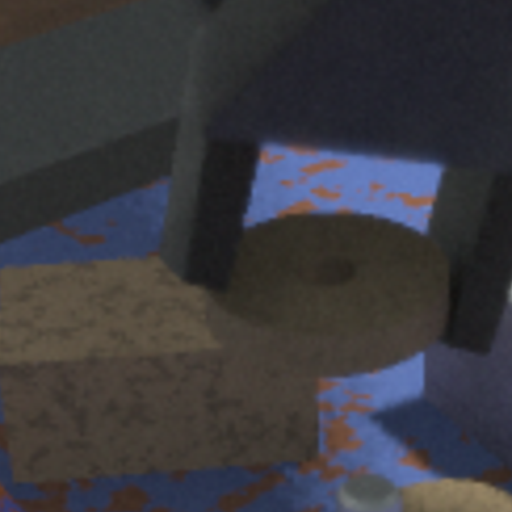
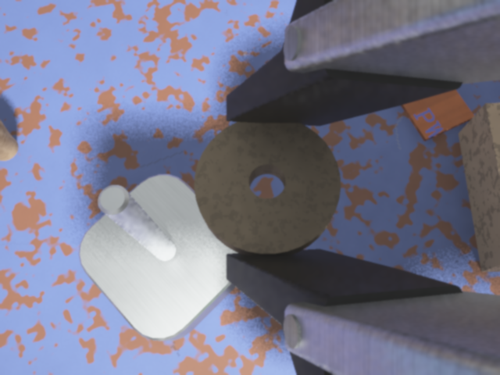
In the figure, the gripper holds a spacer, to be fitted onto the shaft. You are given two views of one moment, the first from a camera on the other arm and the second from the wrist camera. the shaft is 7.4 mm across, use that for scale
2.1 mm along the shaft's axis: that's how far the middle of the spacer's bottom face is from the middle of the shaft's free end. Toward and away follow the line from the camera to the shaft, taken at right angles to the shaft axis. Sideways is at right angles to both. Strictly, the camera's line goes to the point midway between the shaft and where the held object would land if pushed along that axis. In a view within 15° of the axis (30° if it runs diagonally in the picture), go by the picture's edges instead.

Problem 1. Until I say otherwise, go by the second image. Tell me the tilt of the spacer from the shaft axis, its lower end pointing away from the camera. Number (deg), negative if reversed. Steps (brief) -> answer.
Lower end at [267, 190]
10 mm back along its center line: [267, 174]
If it were straight, that would be at [267, 174]
The difference has a component of 0.0 px farther from the camera
At about 4.58 px/mm, that's 0.0 / 4.58 = 0.0 mm
Its top leans asin(0.0 / 10) = 0° that way
=> 0
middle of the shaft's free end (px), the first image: [368, 487]
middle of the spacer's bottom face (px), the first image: [326, 313]
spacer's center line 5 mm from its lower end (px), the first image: [326, 278]
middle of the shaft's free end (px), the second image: [112, 198]
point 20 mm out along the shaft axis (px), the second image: [80, 167]
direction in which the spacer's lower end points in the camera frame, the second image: [0.03, 0.33, 0.94]
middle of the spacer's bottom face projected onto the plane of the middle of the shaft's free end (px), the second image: [267, 193]
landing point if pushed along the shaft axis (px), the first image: [327, 327]
